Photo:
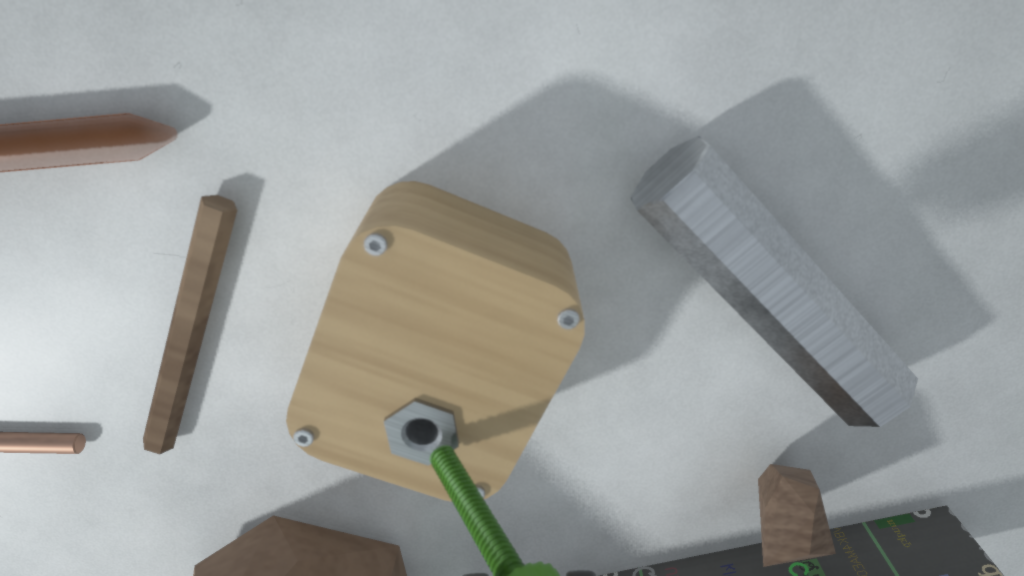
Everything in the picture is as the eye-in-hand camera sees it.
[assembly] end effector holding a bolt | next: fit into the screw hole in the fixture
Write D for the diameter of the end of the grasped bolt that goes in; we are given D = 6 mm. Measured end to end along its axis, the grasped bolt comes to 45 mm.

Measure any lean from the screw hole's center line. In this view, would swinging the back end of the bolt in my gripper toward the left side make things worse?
No

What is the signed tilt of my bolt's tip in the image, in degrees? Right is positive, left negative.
-26°

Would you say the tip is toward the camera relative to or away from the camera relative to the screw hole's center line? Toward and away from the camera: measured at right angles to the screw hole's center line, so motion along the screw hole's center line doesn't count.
Away

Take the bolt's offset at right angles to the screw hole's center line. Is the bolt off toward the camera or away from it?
away
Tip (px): [441, 455]
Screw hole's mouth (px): [421, 434]
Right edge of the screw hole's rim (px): [438, 436]
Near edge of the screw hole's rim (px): [423, 421]
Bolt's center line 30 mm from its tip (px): [498, 552]
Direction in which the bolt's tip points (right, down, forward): [-0.44, -0.41, 0.80]
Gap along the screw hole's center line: 2.3 mm
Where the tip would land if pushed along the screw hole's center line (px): [442, 448]
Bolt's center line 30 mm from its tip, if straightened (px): [427, 562]
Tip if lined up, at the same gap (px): [420, 441]
